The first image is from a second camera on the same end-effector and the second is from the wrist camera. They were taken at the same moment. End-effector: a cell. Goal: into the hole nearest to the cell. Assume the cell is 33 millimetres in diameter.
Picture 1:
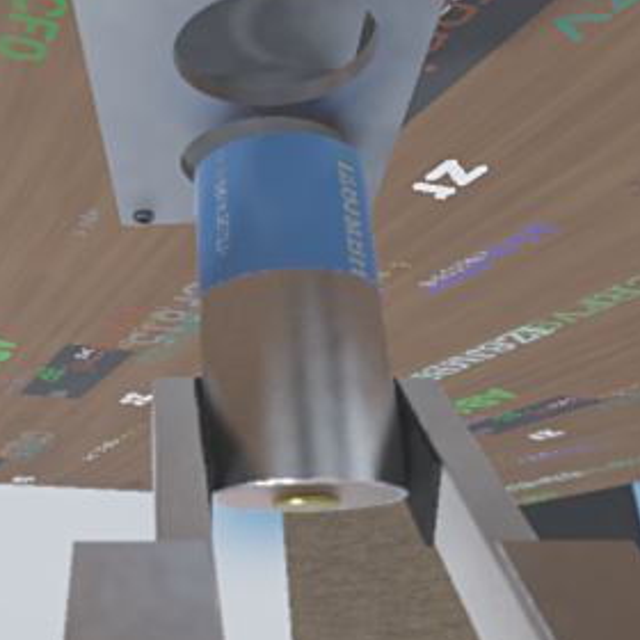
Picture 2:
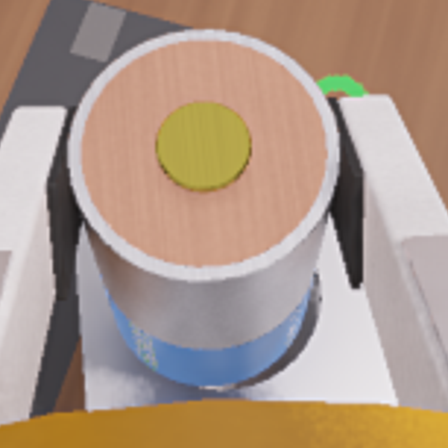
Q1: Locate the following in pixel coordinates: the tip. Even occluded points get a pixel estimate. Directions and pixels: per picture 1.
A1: (277, 173)
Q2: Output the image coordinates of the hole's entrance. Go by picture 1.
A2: (263, 160)
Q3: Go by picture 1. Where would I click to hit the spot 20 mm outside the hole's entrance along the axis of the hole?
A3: (271, 253)
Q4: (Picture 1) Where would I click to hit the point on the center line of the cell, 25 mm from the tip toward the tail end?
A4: (288, 292)
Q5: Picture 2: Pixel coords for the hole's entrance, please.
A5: (223, 294)
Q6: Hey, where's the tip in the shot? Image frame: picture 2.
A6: (208, 291)
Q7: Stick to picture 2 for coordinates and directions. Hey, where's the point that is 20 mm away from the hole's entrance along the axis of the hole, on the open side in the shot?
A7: (224, 258)
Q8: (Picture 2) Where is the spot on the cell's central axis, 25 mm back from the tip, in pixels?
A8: (207, 244)
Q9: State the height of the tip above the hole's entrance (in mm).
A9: 3.0 mm
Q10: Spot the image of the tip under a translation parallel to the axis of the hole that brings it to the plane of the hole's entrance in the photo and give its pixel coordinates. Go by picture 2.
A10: (209, 296)
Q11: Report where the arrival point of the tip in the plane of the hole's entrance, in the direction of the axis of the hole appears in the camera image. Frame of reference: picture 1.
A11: (276, 160)
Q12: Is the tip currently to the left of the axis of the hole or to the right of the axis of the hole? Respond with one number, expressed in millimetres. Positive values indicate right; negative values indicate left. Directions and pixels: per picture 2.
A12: -2.5
